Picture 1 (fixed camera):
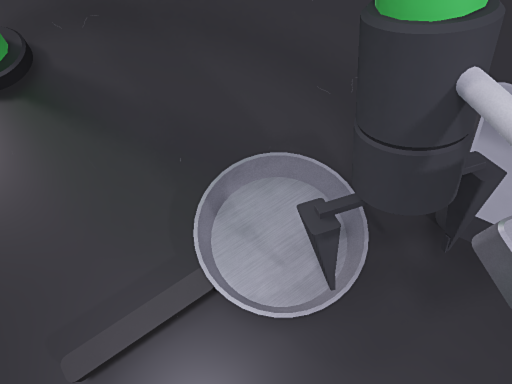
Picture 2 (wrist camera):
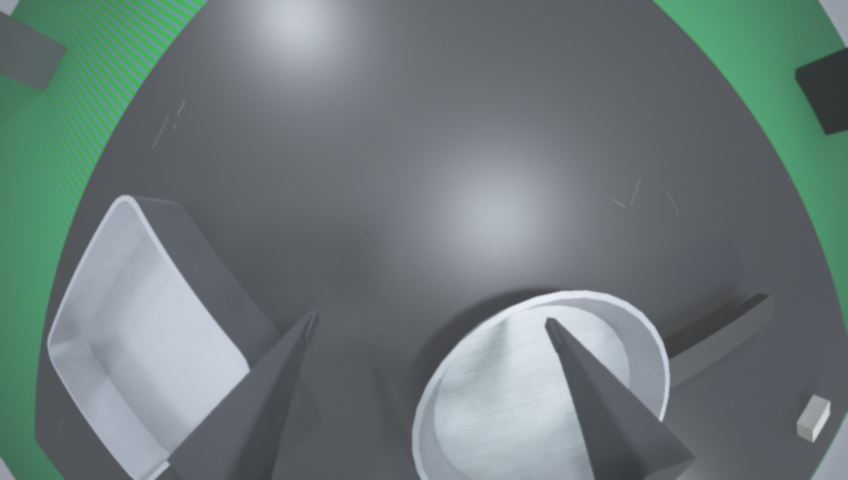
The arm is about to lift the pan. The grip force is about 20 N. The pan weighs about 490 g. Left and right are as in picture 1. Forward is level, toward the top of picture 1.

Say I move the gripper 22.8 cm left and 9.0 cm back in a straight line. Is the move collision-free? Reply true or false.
true
